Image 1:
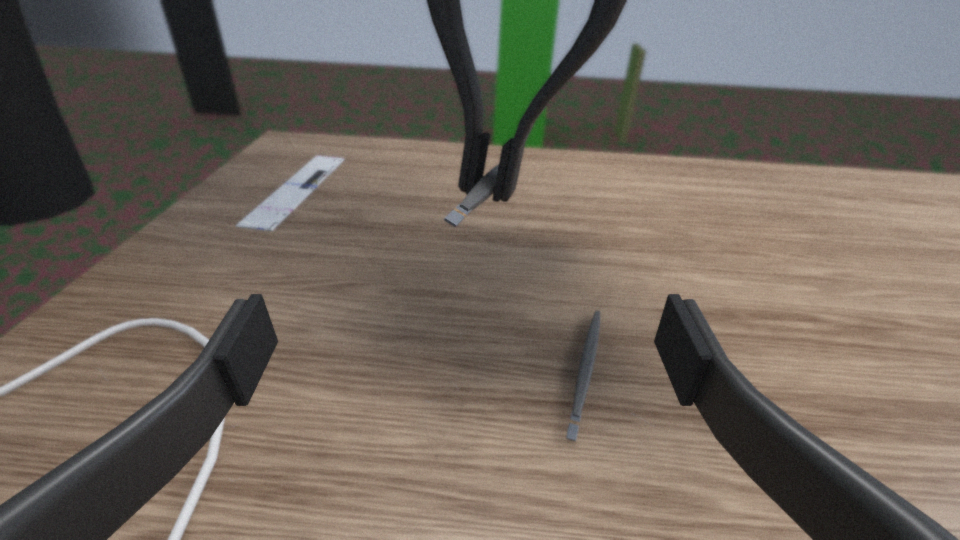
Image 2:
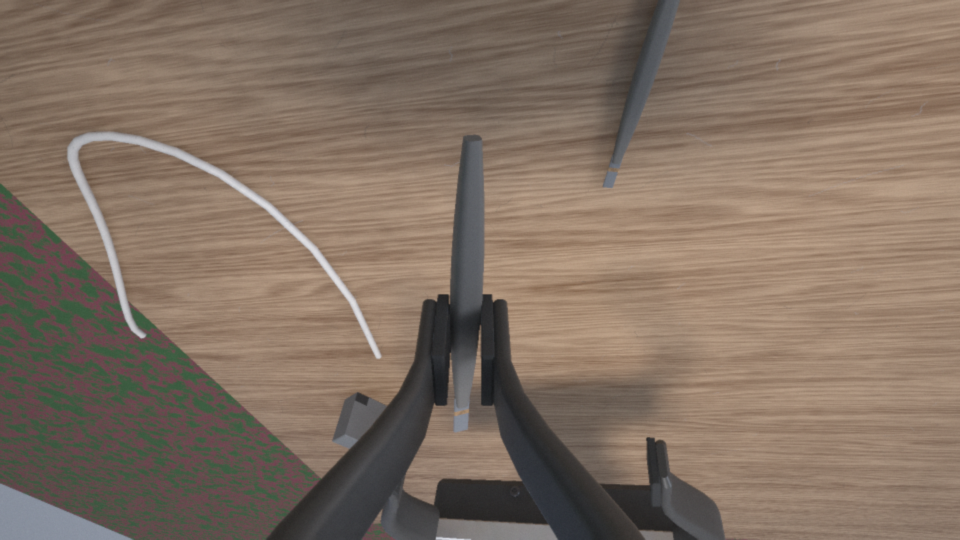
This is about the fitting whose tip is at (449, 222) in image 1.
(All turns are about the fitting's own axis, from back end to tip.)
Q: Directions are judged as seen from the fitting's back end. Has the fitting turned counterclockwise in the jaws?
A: Yes
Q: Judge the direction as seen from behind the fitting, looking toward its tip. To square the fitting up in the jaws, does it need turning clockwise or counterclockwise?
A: Clockwise
